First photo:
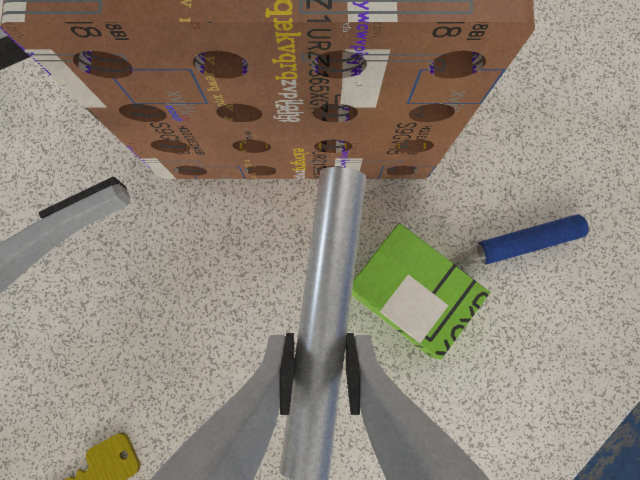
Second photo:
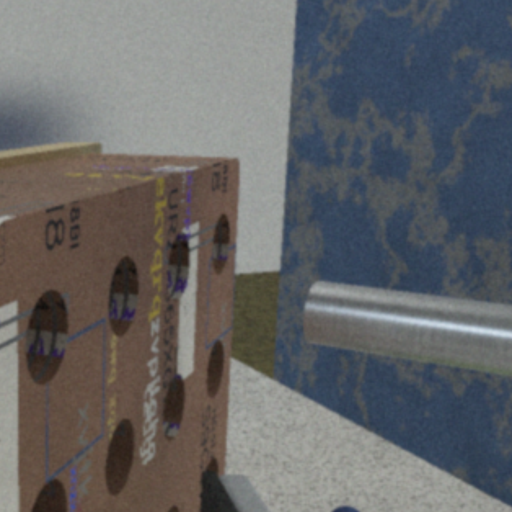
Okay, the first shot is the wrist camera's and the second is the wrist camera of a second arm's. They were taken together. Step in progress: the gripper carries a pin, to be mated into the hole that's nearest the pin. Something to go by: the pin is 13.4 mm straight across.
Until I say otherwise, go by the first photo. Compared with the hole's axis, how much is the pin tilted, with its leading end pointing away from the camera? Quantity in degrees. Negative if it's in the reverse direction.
0

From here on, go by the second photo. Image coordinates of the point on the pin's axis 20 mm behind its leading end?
(412,326)

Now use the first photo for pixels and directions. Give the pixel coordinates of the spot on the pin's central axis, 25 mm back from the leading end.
(332,259)

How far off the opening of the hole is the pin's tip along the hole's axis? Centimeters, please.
3.00 cm

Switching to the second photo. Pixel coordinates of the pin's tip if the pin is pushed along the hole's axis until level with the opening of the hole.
(179,297)

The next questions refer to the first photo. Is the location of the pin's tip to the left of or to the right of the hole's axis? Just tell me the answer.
Right

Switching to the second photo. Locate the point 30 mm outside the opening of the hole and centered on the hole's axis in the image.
(315,279)

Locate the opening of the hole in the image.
(179,266)

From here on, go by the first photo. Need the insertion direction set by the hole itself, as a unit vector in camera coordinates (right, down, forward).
[0.00, -0.99, 0.17]

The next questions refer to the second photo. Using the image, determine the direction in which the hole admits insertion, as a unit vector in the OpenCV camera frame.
[-0.88, -0.10, 0.46]

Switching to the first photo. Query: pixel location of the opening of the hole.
(339,65)

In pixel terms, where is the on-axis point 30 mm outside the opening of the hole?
(339,166)

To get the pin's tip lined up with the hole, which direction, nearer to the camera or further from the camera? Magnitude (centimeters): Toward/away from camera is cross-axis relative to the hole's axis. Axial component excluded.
0.75 cm nearer

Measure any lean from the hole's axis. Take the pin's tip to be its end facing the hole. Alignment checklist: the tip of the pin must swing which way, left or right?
left

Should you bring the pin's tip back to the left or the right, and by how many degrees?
The left, 8°

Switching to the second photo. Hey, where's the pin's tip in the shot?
(314,312)

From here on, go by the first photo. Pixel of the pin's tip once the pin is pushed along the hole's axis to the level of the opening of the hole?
(342,77)

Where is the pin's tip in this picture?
(343,174)

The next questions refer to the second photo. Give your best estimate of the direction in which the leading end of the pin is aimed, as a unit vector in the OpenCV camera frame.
[-0.81, -0.14, 0.57]

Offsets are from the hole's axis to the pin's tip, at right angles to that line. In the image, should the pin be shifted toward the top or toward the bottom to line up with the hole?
Toward the top

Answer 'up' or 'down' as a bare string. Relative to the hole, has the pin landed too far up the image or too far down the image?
down
